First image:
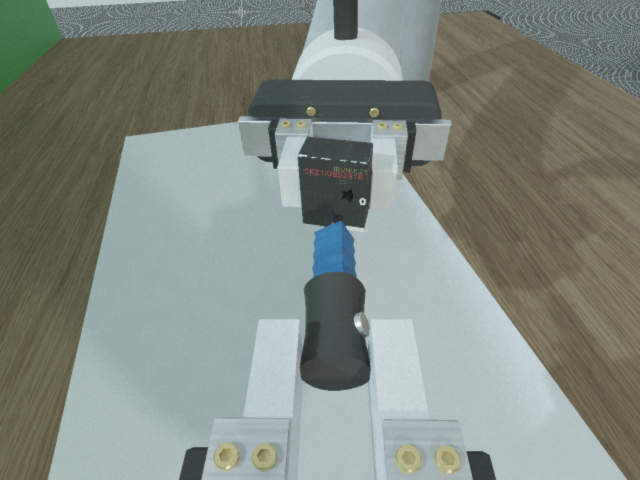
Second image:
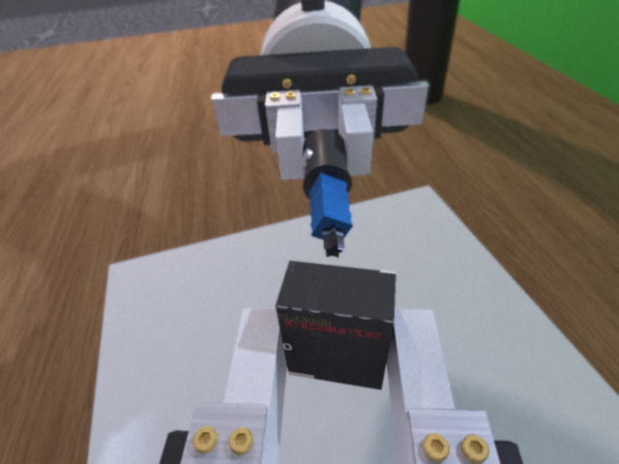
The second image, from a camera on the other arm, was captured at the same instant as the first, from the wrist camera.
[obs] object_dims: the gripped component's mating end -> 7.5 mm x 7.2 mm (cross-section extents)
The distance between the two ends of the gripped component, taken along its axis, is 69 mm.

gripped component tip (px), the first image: [334, 217]
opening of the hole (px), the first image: [348, 195]
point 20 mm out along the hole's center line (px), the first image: [339, 224]
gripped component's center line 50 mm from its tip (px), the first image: [334, 319]
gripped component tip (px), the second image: [333, 251]
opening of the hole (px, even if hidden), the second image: [318, 301]
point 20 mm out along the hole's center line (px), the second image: [328, 255]
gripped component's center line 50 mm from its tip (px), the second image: [325, 170]
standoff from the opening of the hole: 19.4 mm
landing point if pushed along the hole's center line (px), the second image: [324, 296]
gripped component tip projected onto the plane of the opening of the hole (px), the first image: [343, 190]

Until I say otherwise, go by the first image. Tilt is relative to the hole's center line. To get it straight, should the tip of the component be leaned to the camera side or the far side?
Lean it 3° to the camera side.

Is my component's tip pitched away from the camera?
Yes.

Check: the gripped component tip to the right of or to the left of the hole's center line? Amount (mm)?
left, 2.8 mm

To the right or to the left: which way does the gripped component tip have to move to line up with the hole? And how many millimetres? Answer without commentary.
right, 2.8 mm

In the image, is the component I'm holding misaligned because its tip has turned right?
No

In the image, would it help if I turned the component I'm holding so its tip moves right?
Yes

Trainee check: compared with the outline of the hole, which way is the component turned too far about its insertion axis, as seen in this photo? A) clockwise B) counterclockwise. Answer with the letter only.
B

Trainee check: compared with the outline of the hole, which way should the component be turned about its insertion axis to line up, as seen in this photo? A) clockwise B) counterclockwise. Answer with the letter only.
A

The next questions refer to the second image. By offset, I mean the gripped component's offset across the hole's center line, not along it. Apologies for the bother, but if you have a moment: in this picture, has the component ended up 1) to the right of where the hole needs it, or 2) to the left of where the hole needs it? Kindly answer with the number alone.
1
